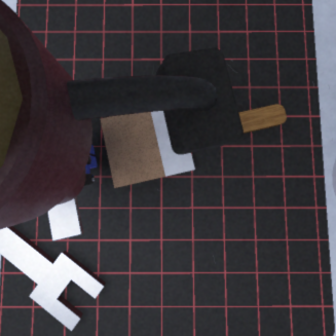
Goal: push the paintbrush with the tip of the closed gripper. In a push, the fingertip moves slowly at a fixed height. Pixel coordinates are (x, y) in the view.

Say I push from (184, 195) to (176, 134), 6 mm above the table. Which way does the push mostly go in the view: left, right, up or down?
up

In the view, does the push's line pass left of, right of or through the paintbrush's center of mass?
Through it

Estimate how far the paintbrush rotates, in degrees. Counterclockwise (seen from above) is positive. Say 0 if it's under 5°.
0
